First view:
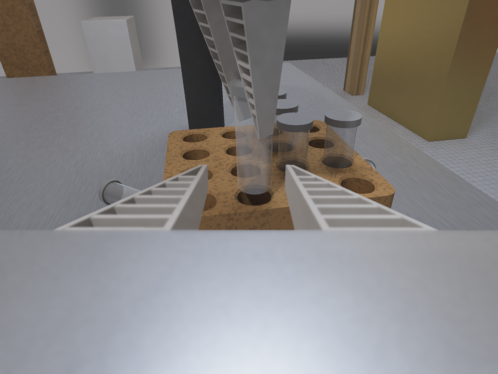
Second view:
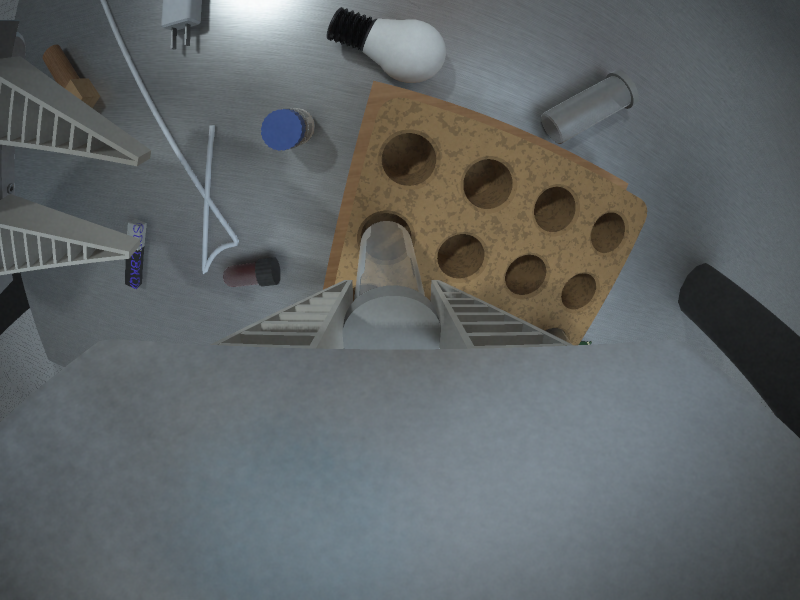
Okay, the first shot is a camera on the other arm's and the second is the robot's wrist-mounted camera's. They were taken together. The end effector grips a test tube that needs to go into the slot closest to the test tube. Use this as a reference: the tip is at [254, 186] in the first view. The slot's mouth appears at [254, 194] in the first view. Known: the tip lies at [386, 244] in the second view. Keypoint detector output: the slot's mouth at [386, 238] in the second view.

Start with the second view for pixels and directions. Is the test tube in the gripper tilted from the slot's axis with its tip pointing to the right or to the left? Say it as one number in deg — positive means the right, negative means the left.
0
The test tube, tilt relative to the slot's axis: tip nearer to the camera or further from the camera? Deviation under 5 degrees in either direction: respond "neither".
neither
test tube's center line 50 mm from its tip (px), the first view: [253, 126]
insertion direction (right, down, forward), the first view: [0.02, 0.86, 0.52]
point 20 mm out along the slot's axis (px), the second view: [386, 252]
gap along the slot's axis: 7.6 mm
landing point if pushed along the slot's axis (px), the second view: [385, 239]
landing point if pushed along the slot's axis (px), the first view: [254, 194]
